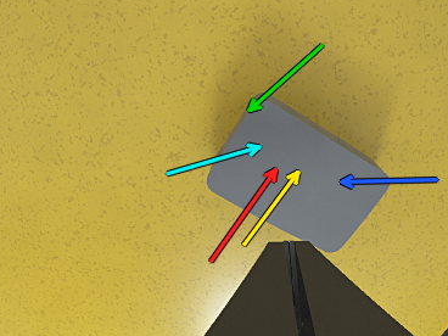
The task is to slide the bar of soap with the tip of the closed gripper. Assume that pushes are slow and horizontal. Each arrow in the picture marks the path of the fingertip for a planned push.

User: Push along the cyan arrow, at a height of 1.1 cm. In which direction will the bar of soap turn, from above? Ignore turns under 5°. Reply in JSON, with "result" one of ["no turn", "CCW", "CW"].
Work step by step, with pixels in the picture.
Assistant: The push goes from (168, 173) to (258, 147).
In the picture, it goes mostly right.
The center of mass is at (298, 175).
The push's line passes above the center of mass.
Pushing right, above the center of mass, turns it clockwise.
Answer: {"result": "CW"}
